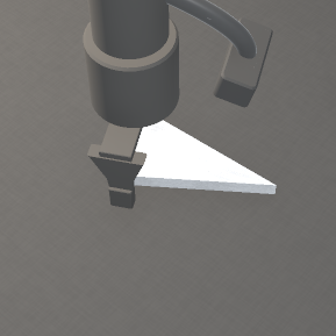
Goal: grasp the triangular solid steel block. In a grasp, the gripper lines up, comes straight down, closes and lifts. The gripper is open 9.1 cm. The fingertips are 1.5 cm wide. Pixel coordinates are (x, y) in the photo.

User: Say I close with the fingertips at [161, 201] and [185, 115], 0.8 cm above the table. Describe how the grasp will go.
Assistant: It's held firmly, and lifts cleanly.
